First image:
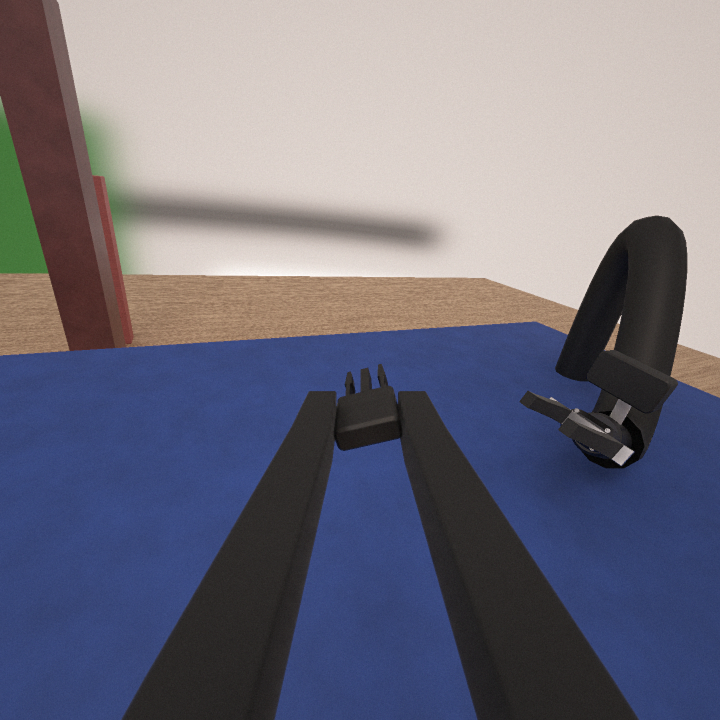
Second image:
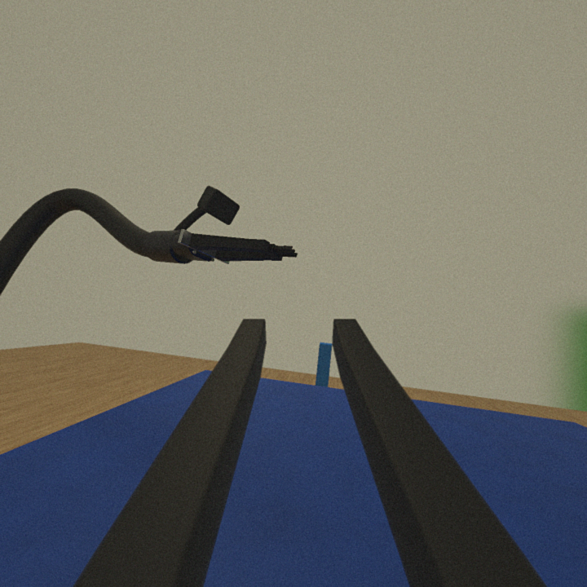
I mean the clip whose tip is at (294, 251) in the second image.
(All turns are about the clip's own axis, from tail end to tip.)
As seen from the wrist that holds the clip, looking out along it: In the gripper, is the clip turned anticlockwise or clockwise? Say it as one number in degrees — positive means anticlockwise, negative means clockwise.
15.2

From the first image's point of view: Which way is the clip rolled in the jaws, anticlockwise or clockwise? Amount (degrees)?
15.2 degrees anticlockwise

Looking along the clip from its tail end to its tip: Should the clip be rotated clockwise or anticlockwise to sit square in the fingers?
clockwise

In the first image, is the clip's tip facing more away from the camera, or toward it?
away
